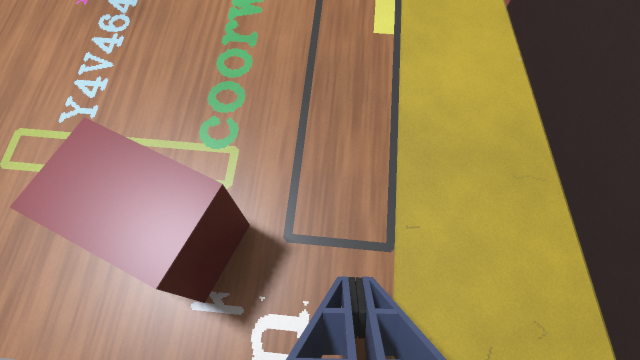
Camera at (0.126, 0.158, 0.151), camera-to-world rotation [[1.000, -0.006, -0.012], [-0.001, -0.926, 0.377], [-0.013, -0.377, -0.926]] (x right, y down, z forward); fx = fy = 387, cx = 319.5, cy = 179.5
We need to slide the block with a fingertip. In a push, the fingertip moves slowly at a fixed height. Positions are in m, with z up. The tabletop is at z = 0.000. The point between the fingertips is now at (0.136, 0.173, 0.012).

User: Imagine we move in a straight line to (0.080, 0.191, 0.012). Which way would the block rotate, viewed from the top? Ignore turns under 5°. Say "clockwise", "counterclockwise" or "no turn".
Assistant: no turn

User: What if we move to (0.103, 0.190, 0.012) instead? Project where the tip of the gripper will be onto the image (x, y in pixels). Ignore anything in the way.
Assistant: (260, 242)

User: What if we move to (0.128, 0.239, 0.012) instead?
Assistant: (329, 124)

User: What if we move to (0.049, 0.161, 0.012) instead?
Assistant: (98, 328)
